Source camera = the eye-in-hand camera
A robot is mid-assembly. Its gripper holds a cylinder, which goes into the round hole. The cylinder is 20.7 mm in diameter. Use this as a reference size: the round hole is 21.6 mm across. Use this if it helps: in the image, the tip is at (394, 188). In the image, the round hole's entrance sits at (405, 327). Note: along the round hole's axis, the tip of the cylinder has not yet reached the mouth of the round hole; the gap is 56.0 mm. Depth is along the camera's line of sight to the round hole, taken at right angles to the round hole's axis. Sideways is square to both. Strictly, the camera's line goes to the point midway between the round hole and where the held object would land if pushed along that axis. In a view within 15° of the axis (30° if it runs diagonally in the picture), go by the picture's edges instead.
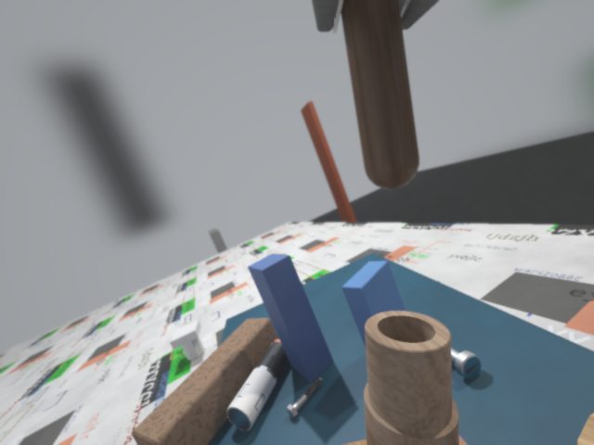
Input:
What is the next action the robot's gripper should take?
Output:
Tilt the cylinder's rear end 5 degrees to the right, pivoting on its tip. Shift the cylinder 2 mm to the right and 5 mm toward the viewer. Then push it straight in.
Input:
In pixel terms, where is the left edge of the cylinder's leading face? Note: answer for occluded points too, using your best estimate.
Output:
(389, 189)
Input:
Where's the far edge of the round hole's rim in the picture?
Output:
(404, 315)
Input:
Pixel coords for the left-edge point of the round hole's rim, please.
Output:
(377, 325)
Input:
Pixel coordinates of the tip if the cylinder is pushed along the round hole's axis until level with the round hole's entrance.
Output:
(399, 321)
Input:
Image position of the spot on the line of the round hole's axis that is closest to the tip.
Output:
(399, 188)
